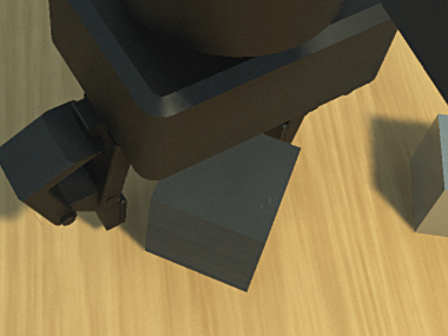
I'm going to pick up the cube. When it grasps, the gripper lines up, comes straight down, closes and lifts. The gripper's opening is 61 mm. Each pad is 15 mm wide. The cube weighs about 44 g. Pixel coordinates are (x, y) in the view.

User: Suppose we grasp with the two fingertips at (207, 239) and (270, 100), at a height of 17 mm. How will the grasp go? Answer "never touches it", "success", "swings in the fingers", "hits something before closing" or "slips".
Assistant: hits something before closing
